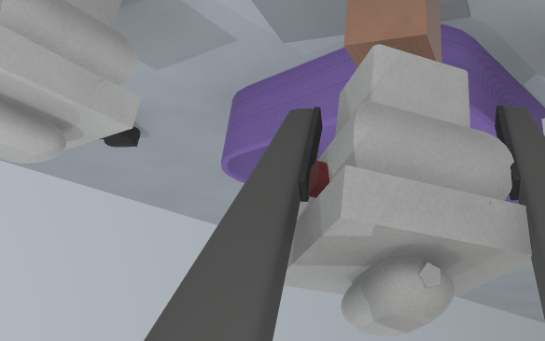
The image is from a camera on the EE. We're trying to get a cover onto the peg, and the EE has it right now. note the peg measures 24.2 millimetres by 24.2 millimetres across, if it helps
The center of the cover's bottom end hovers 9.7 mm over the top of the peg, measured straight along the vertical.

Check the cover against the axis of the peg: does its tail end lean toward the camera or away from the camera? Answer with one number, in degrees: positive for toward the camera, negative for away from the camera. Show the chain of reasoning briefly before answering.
If it were straight, the cover would be seen about 60° from end-on
It's seen about 56° from end-on
Its tail end leans 60 - 56 = 4° toward the camera, so its leading end points away from the camera
Answer: 4

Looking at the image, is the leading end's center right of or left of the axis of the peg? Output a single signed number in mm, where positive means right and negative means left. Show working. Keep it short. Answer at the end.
Leading end at (402, 83), peg at (395, 62)
Gap along the axis ≈ 9.7 mm
Pushed straight on, it lands at (402, 55)
Its miss has a component of 6.9 px right
Scale that way ≈ 3.36 px/mm
Offset = 6.9 / 3.36 = 2.1 mm
Answer: 2.1

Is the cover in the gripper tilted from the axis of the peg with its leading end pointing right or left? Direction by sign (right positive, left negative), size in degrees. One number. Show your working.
Leading end at (402, 83)
50 mm back along its center line: (396, 259)
If it were straight, that would be at (400, 263)
The difference has a component of 4.2 px left
At about 4.21 px/mm, that's 4.2 / 4.21 = 1.0 mm
Its tail end leans asin(1.0 / 50) = 1° that way, so its leading end points right
Answer: 1

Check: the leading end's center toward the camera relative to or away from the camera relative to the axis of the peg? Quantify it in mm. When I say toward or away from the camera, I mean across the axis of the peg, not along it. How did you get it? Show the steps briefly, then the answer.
Leading end at (402, 83), peg at (395, 62)
Gap along the axis ≈ 9.7 mm
Pushed straight on, it lands at (402, 55)
Its miss has a component of 7.3 px toward the camera
Scale that way ≈ 1.82 px/mm
Offset = 7.3 / 1.82 = 4.0 mm
Answer: Toward, 4.0 mm

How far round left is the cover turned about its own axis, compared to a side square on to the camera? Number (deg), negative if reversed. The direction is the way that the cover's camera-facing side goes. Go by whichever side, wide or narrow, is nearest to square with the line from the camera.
-24

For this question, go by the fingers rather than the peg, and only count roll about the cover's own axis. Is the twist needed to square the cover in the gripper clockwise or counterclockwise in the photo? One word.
counterclockwise

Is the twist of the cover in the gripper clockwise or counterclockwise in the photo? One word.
clockwise

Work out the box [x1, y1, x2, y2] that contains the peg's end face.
[343, 34, 442, 86]

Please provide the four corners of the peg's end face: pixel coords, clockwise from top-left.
(343, 45), (426, 34), (442, 77), (368, 86)

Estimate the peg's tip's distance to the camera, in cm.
17.6 cm

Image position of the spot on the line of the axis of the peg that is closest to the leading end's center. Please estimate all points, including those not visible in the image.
(394, 90)
